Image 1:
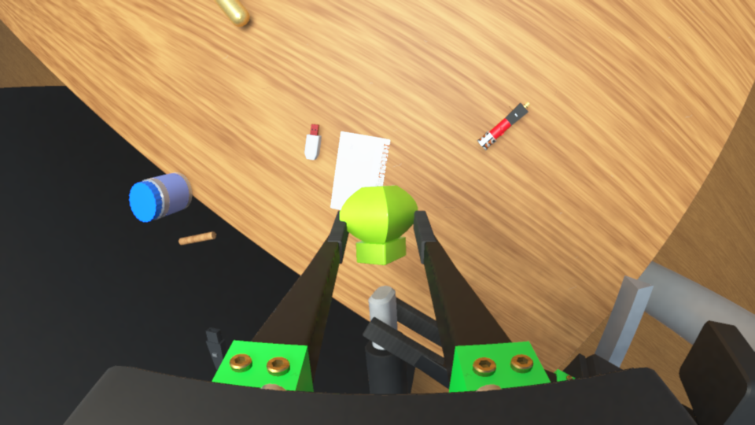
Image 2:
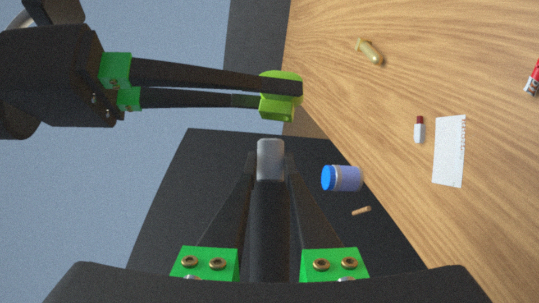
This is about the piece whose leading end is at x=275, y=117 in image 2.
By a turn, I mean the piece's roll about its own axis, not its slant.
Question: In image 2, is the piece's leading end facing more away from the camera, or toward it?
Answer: Toward
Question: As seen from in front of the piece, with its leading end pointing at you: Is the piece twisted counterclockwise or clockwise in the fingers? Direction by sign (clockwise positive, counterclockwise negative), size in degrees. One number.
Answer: -28.3
